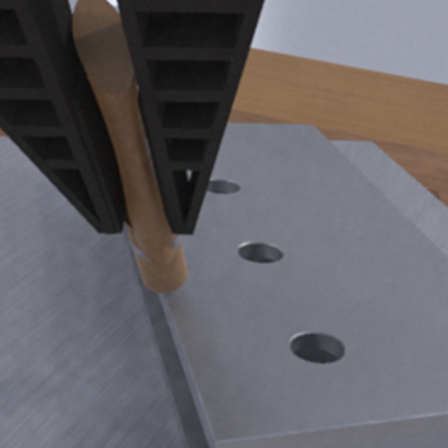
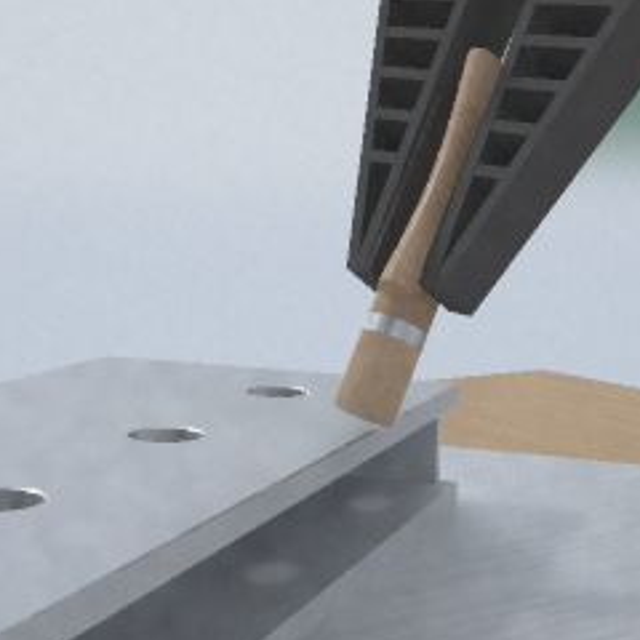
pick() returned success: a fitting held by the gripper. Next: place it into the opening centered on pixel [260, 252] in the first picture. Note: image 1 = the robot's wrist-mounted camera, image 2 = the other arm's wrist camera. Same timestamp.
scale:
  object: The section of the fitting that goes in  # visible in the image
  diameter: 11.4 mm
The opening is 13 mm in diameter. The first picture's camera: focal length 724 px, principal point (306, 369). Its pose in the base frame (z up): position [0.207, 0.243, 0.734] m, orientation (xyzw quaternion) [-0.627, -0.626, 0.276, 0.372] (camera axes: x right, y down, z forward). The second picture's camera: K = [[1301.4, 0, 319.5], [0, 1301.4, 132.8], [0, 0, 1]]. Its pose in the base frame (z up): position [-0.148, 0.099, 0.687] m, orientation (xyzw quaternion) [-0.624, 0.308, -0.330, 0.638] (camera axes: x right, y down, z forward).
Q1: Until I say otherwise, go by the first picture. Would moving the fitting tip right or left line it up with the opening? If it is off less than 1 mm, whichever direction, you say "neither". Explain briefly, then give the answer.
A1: Tip at (165, 275), opening at (260, 252)
Gap along the axis ≈ 3.0 mm
Pushed straight in, it lands at (165, 286)
Its miss has a component of 93.1 px left
Scale that way ≈ 3.73 px/mm
Offset = 93.1 / 3.73 = 25.0 mm
Answer: right
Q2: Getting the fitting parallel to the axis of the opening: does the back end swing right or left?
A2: right
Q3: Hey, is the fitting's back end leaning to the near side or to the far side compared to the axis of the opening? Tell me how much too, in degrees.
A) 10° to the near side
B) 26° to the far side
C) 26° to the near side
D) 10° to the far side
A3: C
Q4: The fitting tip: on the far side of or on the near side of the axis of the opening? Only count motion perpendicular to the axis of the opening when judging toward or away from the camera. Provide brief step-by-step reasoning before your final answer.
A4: The first picture: tip at (165, 275), opening at (260, 252)
The second picture: tip at (362, 415), opening at (166, 434)
Let g be the gap along the axis, d the offset away from the first picture's camera, and s the offset to the right in the first picture
s ≈ -25.0 mm
In the first picture it looks -8.3 mm out along the axis: 0.9 g + 0.44 d + 0.03 s = -8.3
In the second picture it looks 34.2 mm across the axis (right is positive): -0.67 d - 0.74 s = 34.2
Solving: g = 3.1 mm, d = -23.4 mm
Answer: near side
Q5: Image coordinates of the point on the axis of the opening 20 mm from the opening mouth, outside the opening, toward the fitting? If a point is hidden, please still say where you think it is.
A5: (266, 185)
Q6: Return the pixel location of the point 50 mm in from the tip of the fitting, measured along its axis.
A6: (124, 122)
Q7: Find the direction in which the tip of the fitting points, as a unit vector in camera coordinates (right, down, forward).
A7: [-0.02, 0.47, 0.88]
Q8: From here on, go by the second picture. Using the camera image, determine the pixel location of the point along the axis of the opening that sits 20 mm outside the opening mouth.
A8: (168, 317)
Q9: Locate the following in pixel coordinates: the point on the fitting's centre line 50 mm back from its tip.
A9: (459, 164)
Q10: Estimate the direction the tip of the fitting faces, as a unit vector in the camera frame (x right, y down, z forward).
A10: [-0.37, 0.87, -0.31]
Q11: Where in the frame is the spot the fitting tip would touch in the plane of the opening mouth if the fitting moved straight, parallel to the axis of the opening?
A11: (362, 432)
